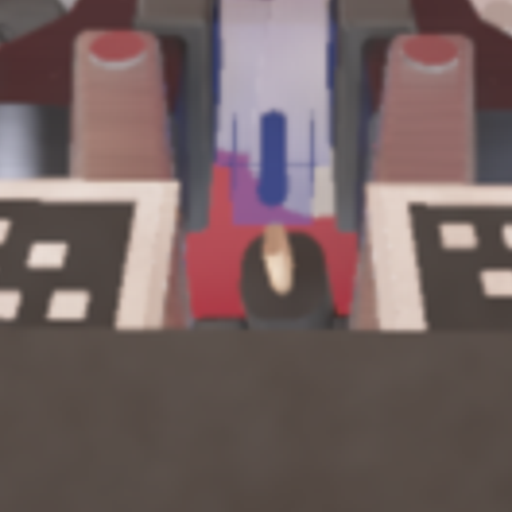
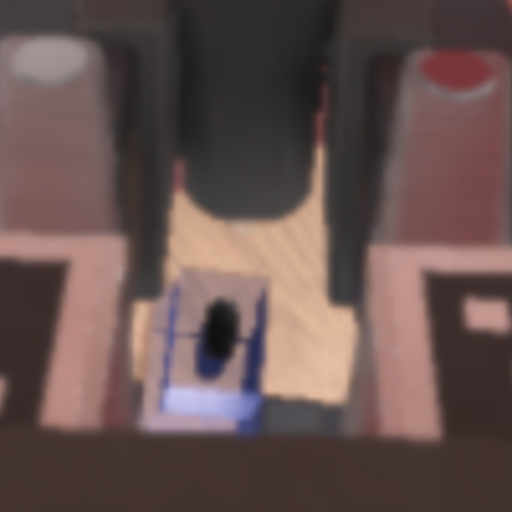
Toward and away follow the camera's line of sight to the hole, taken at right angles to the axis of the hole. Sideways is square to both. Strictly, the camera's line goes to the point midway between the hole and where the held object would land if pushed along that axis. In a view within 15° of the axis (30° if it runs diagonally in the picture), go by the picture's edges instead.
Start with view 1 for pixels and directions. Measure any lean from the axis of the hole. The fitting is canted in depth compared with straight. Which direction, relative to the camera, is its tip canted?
Toward the camera
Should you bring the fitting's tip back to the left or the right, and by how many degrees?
The right, 7°
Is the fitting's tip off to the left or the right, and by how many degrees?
The left, 7°
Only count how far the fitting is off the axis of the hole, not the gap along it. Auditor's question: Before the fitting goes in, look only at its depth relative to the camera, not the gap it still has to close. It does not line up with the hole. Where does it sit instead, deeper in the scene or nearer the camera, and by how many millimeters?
Deeper in the scene, 5.6 mm
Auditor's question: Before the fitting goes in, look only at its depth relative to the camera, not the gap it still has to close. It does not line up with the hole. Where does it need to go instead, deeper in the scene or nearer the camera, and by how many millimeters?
Nearer the camera, 5.6 mm
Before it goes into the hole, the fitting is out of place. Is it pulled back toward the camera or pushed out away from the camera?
Pushed out
